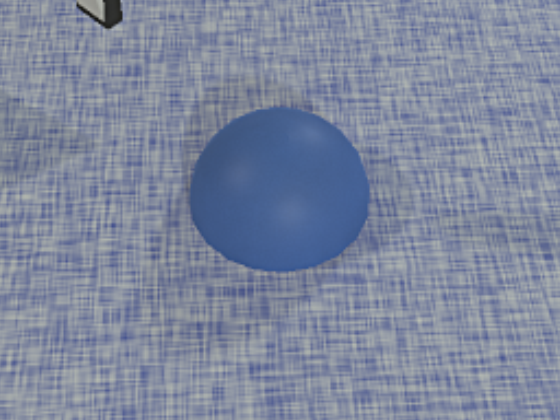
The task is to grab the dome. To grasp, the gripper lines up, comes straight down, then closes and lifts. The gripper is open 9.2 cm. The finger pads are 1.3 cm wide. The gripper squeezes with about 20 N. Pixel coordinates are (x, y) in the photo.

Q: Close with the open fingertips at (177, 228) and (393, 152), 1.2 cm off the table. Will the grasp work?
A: Yes.
